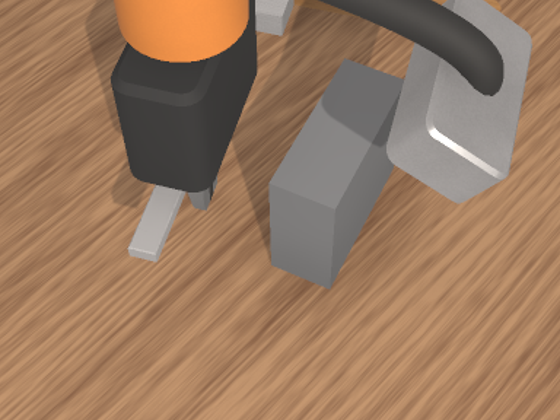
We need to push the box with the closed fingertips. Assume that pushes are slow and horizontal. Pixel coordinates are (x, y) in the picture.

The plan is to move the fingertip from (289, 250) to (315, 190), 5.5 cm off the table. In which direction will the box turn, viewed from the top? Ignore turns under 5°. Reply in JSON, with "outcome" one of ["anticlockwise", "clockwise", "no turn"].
{"outcome": "no turn"}
